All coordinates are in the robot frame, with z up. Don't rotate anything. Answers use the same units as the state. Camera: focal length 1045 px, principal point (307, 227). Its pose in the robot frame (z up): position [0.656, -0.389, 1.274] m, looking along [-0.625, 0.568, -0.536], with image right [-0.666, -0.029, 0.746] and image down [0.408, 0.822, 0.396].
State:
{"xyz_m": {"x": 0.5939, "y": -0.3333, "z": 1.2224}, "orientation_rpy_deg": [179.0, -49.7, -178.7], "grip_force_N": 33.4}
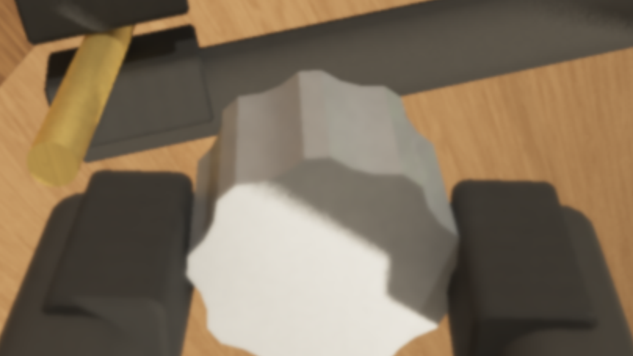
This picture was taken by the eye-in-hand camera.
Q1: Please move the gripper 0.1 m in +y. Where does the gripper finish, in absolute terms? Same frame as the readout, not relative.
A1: {"x": 0.5939, "y": -0.2333, "z": 1.2224}
